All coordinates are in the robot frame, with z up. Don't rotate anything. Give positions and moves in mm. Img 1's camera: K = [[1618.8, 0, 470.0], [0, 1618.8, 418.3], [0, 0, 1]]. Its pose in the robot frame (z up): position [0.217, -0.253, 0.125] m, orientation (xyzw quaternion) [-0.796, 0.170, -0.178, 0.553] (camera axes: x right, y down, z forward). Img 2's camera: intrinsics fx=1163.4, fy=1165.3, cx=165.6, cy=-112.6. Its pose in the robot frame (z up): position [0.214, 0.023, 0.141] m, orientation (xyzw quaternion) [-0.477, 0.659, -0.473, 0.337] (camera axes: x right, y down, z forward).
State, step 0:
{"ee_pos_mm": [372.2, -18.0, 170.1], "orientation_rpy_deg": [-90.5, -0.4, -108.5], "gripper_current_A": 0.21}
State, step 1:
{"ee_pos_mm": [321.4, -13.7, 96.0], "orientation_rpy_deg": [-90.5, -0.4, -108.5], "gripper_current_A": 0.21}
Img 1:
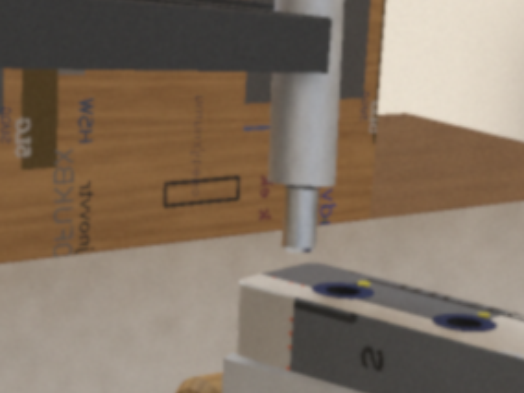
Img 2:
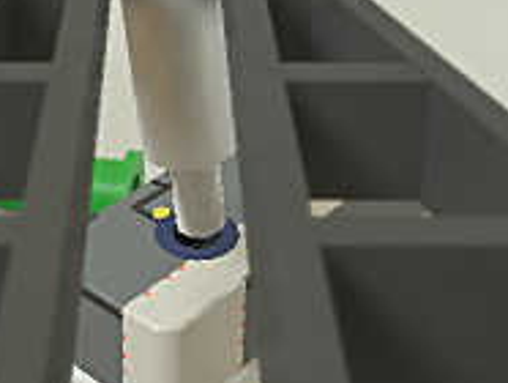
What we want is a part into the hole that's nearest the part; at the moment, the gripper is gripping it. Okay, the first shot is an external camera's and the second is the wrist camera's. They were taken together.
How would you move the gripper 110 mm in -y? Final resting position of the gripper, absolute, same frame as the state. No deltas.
[321.4, -123.7, 96.0]
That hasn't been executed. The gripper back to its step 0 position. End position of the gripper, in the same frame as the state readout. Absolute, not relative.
[372.2, -18.0, 170.1]
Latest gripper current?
0.21 A
